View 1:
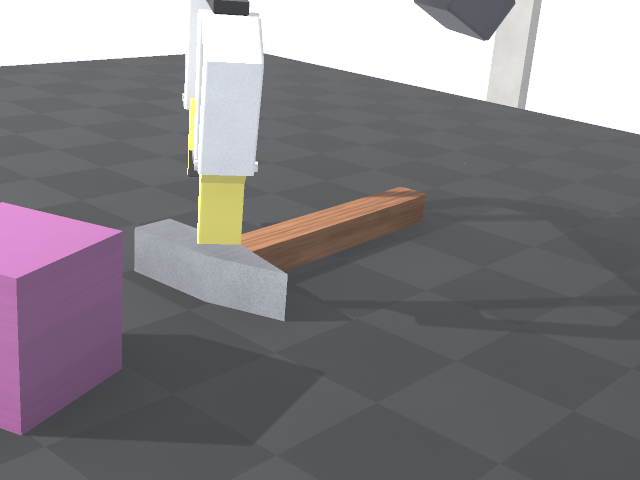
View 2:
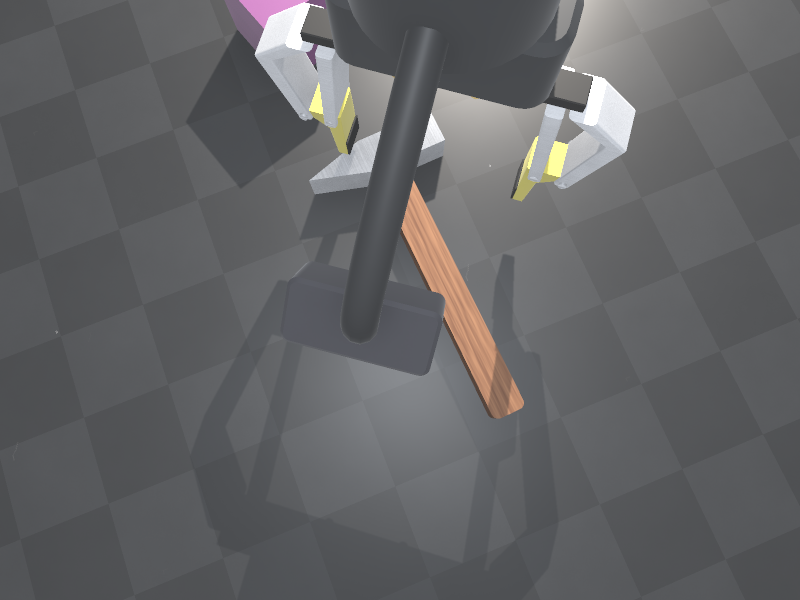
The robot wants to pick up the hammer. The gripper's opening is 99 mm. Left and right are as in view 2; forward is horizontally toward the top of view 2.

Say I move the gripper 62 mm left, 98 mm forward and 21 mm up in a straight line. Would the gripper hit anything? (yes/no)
yes
